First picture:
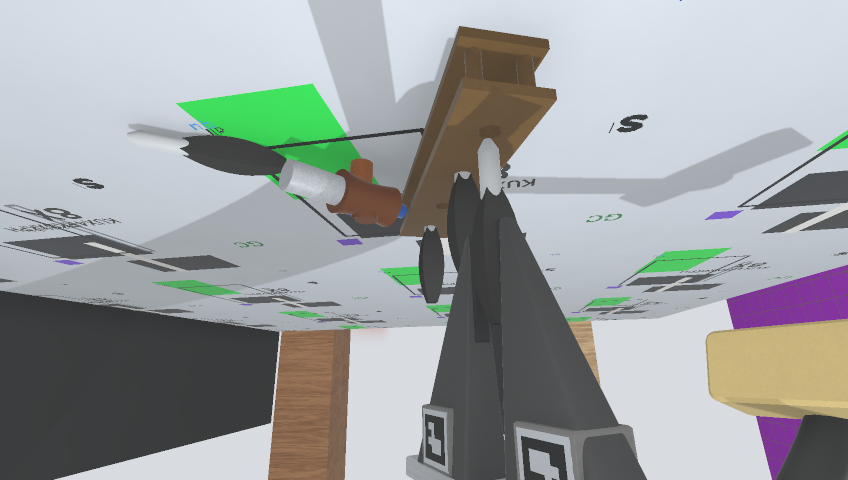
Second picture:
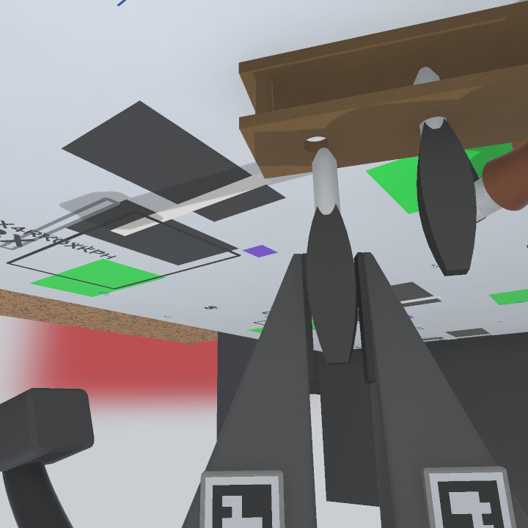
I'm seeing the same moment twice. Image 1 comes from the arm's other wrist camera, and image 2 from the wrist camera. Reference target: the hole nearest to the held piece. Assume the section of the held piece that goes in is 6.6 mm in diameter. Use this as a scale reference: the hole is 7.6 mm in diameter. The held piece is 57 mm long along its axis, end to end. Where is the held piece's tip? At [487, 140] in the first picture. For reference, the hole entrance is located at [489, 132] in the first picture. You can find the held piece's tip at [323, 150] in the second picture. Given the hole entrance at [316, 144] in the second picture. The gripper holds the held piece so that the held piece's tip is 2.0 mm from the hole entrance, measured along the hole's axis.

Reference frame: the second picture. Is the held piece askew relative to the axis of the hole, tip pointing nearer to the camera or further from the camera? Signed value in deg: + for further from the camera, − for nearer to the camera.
0
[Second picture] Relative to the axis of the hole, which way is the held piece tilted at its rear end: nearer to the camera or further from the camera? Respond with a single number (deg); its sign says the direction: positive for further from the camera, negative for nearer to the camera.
0
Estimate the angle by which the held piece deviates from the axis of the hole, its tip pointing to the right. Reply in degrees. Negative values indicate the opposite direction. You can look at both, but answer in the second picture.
0
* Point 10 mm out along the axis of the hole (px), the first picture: [492, 160]
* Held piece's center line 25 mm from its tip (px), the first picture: [492, 213]
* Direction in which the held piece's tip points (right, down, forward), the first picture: [-0.02, -0.95, 0.31]
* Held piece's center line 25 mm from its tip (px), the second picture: [329, 235]
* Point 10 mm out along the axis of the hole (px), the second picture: [318, 176]
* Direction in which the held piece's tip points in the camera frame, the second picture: [-0.02, -0.95, 0.31]
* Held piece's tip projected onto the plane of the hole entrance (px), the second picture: [322, 144]
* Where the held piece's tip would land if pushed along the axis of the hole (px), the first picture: [487, 135]
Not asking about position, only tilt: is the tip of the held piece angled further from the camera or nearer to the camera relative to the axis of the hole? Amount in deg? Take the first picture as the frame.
0°
